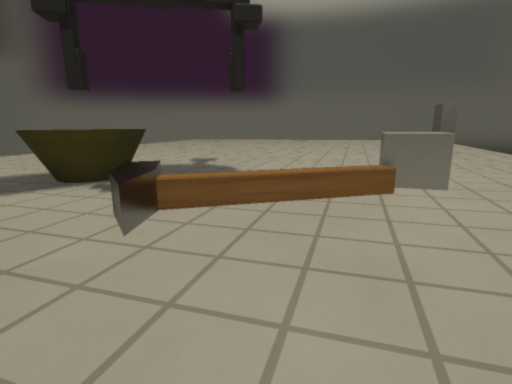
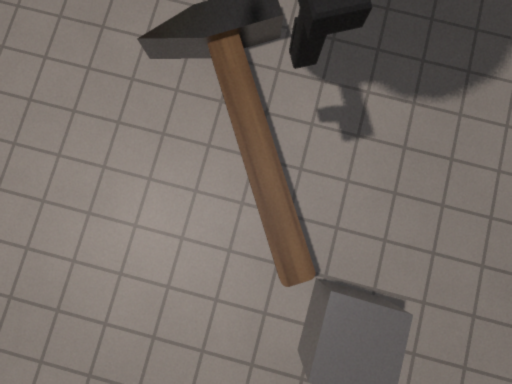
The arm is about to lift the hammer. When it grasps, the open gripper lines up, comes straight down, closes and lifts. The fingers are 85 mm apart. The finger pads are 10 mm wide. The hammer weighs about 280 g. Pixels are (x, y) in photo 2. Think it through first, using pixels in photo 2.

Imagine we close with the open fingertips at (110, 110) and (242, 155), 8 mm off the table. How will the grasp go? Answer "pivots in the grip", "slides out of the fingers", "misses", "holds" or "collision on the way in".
Way in: a finger hits the hammer at (247, 145).
Answer: collision on the way in
